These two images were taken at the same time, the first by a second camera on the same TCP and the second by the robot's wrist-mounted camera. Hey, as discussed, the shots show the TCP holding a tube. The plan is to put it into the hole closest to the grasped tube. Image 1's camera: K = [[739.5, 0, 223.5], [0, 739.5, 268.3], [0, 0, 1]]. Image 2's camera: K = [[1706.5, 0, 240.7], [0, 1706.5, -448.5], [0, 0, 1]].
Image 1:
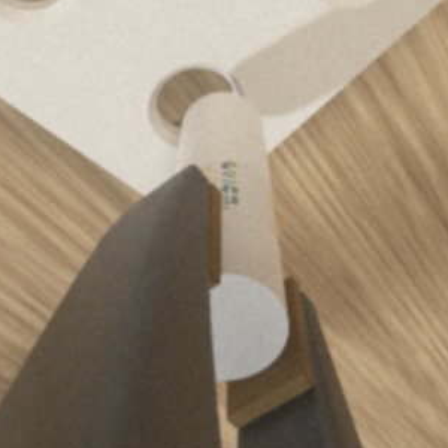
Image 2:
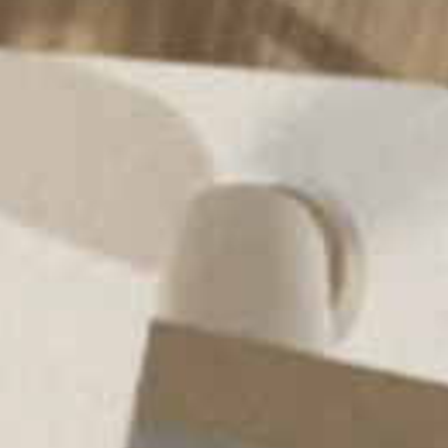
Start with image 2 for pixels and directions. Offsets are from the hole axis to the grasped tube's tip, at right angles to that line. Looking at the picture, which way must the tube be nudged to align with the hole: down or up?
Down
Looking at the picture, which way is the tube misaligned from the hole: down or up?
Up
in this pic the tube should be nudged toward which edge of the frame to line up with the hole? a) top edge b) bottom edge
b
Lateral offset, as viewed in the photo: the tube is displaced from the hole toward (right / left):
Left
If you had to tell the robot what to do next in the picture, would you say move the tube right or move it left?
I'd say move it right.
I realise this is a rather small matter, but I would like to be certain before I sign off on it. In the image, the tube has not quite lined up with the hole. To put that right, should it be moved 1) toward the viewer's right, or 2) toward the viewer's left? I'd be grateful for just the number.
1
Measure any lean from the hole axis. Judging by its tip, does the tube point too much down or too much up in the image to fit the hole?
up
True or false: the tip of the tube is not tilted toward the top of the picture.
False
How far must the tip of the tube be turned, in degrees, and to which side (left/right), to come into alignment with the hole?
2 degrees, left
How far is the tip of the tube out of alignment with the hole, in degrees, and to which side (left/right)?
2 degrees, right
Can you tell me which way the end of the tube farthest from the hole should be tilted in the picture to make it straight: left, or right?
Right
